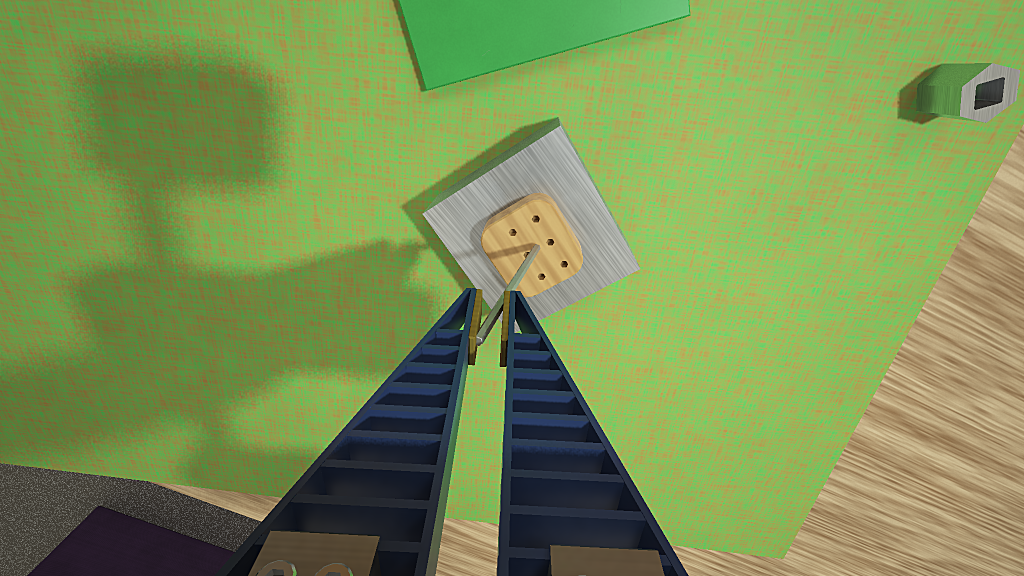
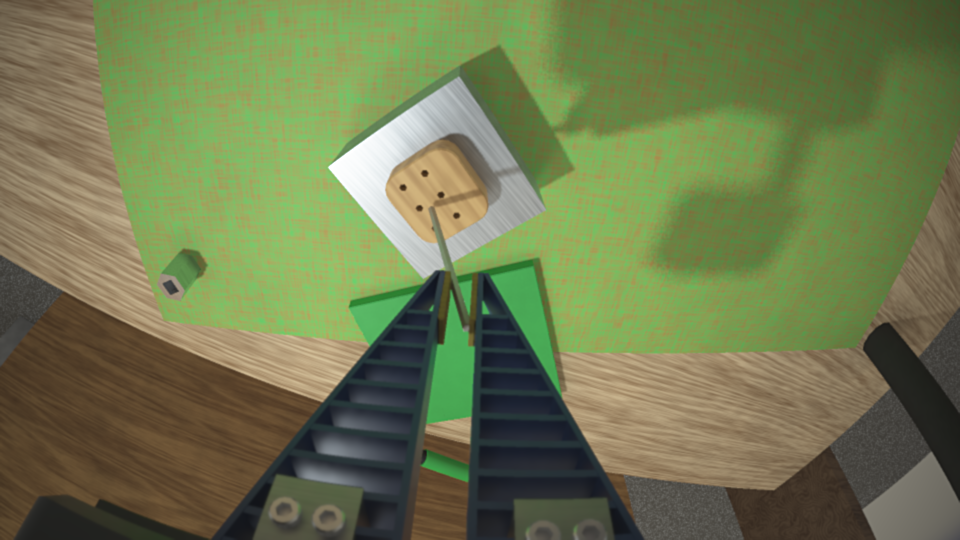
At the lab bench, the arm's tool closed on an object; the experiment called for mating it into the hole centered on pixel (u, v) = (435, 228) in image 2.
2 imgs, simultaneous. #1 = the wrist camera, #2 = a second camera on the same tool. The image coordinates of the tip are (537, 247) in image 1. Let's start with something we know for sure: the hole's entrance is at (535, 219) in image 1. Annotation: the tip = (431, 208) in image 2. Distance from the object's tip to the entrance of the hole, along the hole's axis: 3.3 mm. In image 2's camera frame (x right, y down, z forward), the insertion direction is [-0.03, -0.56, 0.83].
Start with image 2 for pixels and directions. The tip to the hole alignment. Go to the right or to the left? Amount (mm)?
right, 2.8 mm

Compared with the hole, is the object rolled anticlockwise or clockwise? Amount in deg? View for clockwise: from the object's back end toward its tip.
Hard to tell from this view: probably between 23 degrees clockwise and 9 degrees anticlockwise. I'd look again from closer, or from another side.

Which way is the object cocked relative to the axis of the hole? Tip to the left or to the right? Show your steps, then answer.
Tip at (431, 208)
50 mm back along its center line: (451, 274)
If it were straight, that would be at (421, 275)
The difference has a component of 29.1 px to the right
At about 3.0 px/mm, that's 29.1 / 3.0 = 9.7 mm
Its back end leans asin(9.7 / 50) = 11° that way, so its tip points to the left
Final answer: left

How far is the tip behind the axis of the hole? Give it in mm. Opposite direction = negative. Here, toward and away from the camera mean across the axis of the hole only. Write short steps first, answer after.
Image 2: tip at (431, 208), hole at (435, 228)
Image 1: tip at (537, 247), hole at (535, 219)
Let g be the gap along the axis, d the offset away from image 2's camera, and s the offset to the right in image 2
s ≈ -2.8 mm
In image 2 it looks -8.1 mm out along the axis: 0.48 g + 0.88 d + 0.01 s = -8.1
In image 1 it looks 11.7 mm out along the axis: 0.3 g - 0.95 d - 0.13 s = 11.7
Solving: g = 3.2 mm, d = -10.9 mm
Final answer: -10.9
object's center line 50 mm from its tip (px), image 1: (504, 298)
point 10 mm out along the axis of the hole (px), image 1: (535, 226)
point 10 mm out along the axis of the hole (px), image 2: (433, 239)
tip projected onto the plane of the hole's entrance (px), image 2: (432, 205)
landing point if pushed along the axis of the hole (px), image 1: (537, 244)
